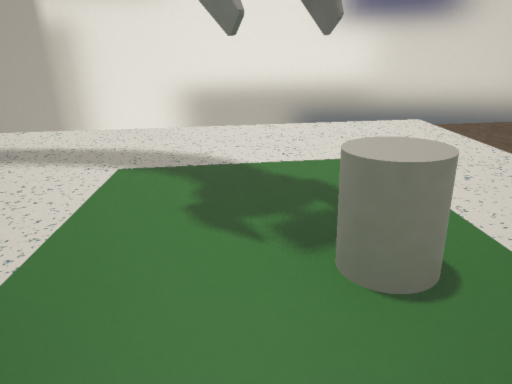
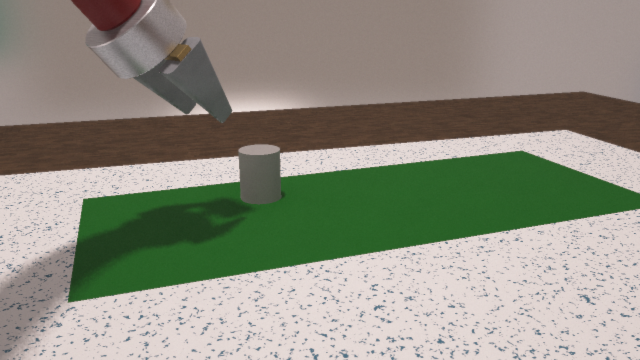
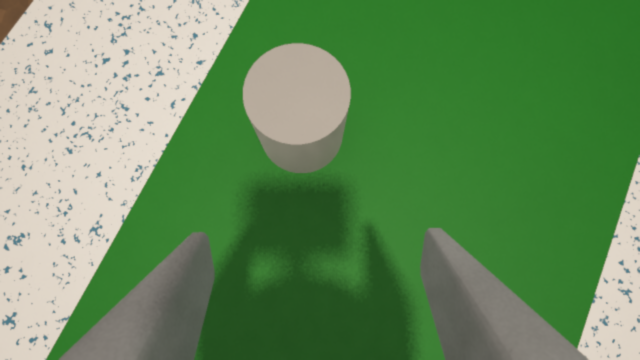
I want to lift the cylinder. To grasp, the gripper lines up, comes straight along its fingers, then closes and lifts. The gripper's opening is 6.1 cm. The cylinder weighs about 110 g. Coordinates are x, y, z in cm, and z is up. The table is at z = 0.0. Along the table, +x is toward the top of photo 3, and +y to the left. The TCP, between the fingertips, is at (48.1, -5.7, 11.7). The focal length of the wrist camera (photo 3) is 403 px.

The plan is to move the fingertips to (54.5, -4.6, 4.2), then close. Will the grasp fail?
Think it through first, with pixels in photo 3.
Open fingertips: (235, 128) and (356, 126)
Their height above the table: 4.2 cm
Way in: clear.
The fingers overlap it by 2.4 cm from their tips.
Width at the pads: 4.7 cm
Once gripped, the pads press on it about 10° from head-on.
Weight: about 110 g
Center of mass: (299, 115)
The pads can hold that.
Answer: No

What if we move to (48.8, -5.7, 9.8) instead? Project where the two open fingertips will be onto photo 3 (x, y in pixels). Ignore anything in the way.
(227, 235) and (407, 231)

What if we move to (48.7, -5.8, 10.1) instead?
(227, 238) and (412, 234)

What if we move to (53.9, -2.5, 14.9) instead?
(53, 6) and (310, 3)
